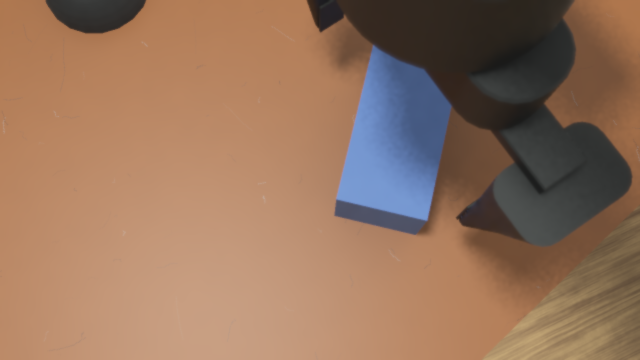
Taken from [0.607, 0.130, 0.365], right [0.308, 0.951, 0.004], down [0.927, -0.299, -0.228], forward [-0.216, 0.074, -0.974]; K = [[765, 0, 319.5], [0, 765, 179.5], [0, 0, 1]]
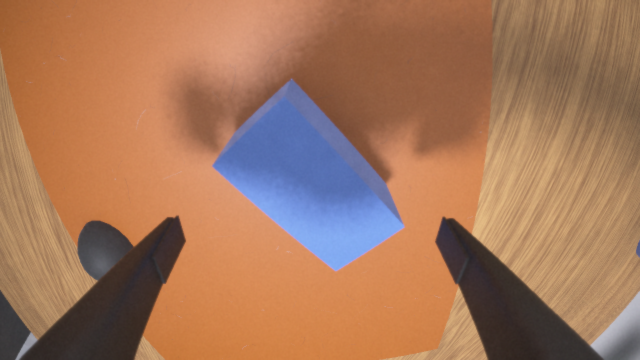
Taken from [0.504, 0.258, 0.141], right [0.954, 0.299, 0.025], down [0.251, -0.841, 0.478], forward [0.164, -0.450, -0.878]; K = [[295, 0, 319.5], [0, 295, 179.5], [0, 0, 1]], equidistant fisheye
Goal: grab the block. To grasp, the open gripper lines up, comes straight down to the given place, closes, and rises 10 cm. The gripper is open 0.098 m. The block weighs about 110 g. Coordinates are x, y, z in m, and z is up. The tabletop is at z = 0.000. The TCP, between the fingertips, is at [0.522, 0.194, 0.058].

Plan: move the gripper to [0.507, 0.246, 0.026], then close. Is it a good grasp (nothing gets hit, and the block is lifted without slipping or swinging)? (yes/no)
no
